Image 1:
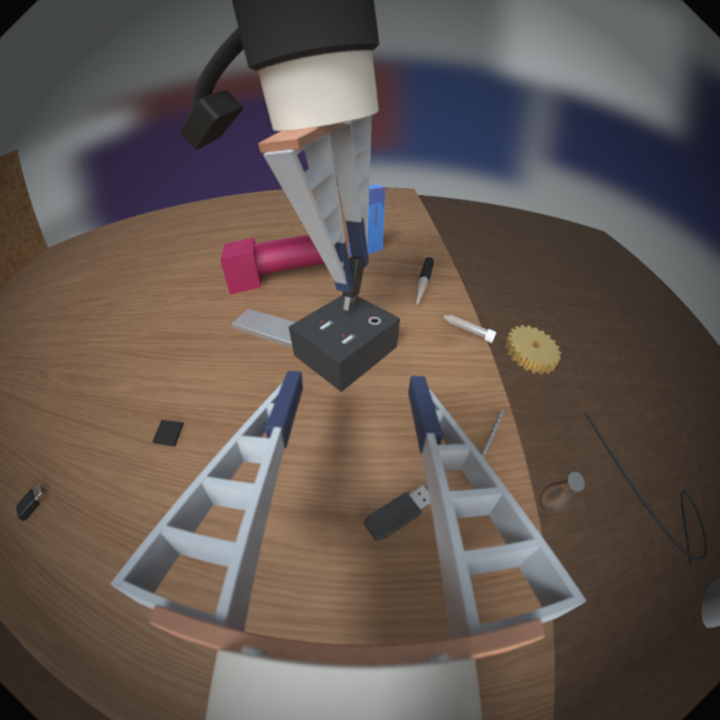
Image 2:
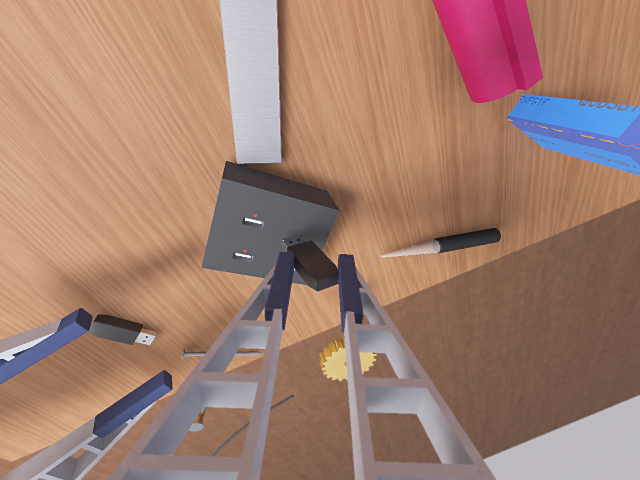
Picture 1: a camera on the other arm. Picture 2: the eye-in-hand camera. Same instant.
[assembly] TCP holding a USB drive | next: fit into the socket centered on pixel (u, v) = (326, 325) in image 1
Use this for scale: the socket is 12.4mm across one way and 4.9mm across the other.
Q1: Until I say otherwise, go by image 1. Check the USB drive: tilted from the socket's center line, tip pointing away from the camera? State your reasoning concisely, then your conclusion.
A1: If it were straight, the USB drive would be seen about 54° from end-on
It's seen about 70° from end-on
Its back end leans 70 - 54 = 16° away from the camera, so its tip points towards the camera
So: No

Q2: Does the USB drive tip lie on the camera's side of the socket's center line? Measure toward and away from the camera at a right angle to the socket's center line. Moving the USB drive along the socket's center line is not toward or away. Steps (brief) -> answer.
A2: Image 1: tip at [348, 308], socket at [326, 325]
Image 2: tip at [290, 239], socket at [253, 223]
Let g be the gap along the axis, d the offset away from image 1's camera, and s the offset to the right in image 1
s ≈ 19.3 mm
In image 1 it looks 12.1 mm out along the axis: 0.78 g + 0.62 d - 0.03 s = 12.1
In image 2 it looks 22.0 mm across the axis (right is positive): 0.85 d + 0.53 s = 22.0
Solving: g = 5.2 mm, d = 13.8 mm
So: No

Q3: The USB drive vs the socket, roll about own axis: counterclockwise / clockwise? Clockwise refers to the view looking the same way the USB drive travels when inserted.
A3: Counterclockwise

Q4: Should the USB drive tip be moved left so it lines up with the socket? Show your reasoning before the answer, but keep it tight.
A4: Tip at [348, 308], socket at [326, 325]
Gap along the axis ≈ 5.3 mm
Pushed straight in, it lands at [348, 313]
Its miss has a component of 23.2 px right
Scale that way ≈ 1.2 px/mm
Offset = 23.2 / 1.2 = 19.3 mm
So: Yes

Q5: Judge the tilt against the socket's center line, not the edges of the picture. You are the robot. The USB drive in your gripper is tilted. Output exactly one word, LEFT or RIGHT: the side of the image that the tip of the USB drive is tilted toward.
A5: LEFT

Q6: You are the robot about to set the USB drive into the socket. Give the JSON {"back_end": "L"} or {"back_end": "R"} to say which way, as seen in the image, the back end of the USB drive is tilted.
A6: {"back_end": "R"}

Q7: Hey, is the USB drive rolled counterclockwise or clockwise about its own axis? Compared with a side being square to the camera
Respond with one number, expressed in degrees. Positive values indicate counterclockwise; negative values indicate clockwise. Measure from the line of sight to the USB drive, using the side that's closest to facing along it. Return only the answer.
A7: -22

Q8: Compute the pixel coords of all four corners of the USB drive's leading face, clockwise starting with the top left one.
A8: [343, 309], [349, 306], [353, 307], [347, 311]

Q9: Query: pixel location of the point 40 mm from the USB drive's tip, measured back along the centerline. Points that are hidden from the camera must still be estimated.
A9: [356, 262]

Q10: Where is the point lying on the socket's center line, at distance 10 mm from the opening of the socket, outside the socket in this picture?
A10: [325, 315]

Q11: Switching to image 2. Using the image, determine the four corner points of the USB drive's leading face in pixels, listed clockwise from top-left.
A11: [281, 238], [299, 234], [299, 240], [281, 244]

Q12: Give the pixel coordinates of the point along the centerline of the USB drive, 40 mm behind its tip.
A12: [324, 277]

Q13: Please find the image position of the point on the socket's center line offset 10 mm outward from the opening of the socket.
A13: [253, 231]

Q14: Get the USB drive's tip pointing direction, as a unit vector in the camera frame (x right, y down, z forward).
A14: [-0.51, -0.50, 0.71]

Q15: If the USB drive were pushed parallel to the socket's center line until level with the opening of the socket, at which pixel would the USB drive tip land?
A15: [289, 235]
